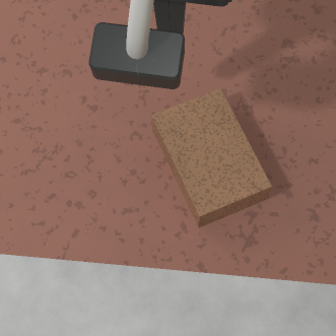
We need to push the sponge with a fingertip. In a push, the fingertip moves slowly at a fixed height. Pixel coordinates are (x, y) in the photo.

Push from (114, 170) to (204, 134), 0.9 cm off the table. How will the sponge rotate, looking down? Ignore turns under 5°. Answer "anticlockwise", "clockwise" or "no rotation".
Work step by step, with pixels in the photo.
In the photo, it goes mostly right.
The center of mass is at (209, 157).
The push's line passes above the center of mass.
Pushing right, above the center of mass, turns it clockwise.
Answer: clockwise
